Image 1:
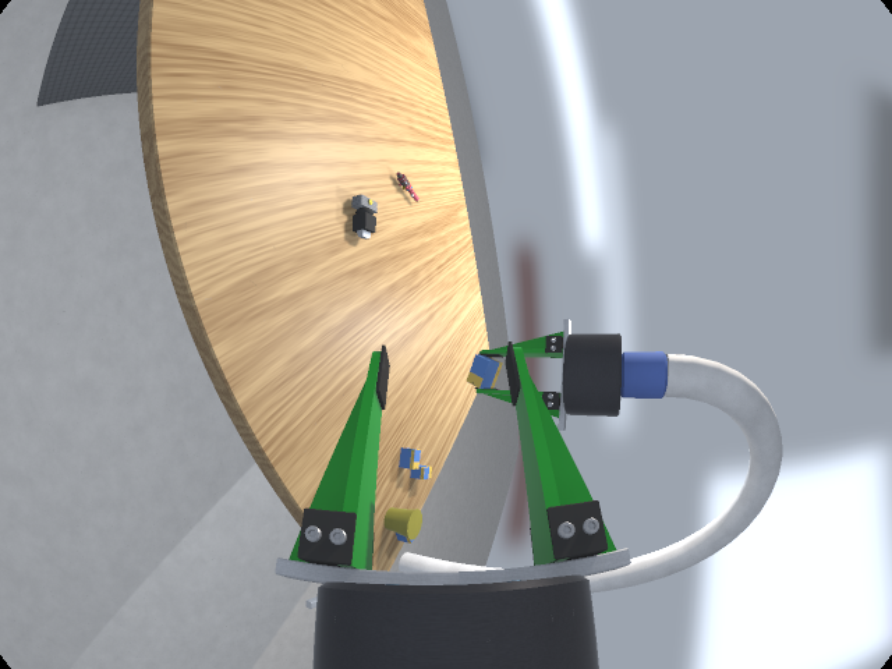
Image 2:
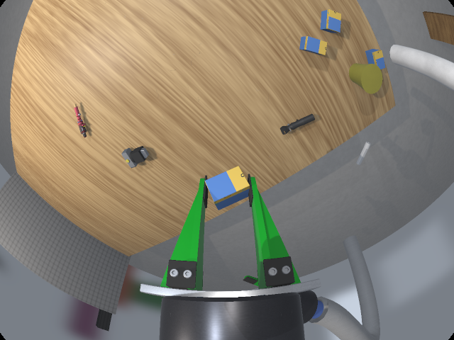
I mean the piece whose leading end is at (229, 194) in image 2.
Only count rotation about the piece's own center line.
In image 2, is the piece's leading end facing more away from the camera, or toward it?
away
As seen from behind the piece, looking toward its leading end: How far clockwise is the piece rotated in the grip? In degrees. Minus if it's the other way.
-23
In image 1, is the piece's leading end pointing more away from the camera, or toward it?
toward
